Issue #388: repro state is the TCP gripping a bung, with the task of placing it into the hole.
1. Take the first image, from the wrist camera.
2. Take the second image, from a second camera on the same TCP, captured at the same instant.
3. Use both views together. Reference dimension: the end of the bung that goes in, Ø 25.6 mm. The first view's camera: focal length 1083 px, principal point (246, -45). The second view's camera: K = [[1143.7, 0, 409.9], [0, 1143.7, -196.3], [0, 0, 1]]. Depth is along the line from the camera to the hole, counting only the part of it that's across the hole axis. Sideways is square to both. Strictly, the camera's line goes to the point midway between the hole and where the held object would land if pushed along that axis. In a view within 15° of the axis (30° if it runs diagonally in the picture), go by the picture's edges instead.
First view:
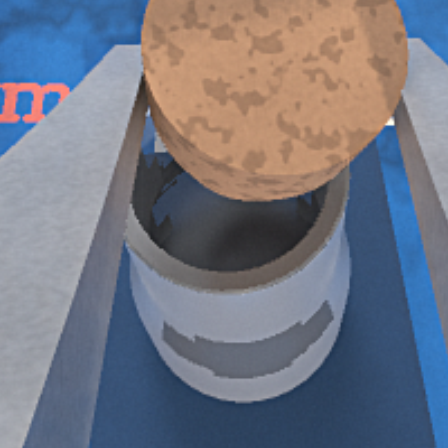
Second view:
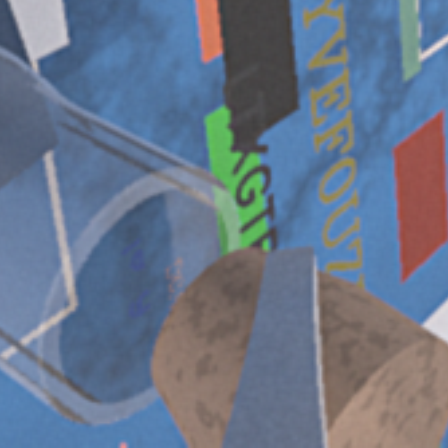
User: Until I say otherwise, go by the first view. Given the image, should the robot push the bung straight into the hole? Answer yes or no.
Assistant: No. Tilt the bung's tail end 7° left and 4° to the far side, pivoting on its leading end. Move the bung 3.2 mm left and 3.1 mm to the near side. Then push it straight in.

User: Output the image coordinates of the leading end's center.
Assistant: (249, 121)

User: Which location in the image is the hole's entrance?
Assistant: (228, 169)

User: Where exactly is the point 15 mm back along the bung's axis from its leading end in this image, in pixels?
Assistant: (263, 80)

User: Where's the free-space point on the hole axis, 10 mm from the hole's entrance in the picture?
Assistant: (224, 141)

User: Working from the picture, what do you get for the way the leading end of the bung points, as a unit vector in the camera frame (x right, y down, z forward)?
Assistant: [-0.10, 0.44, 0.89]

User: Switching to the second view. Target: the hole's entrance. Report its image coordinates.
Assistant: (149, 294)

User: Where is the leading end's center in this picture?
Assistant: (217, 322)

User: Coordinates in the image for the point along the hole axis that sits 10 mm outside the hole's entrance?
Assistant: (206, 329)

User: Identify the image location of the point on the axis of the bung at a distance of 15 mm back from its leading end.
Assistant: (304, 396)

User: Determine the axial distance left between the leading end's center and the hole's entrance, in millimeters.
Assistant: 7.8

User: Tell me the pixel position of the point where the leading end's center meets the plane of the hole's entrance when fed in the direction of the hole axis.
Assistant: (174, 296)

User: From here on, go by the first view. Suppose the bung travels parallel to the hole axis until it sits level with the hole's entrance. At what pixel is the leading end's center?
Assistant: (251, 143)
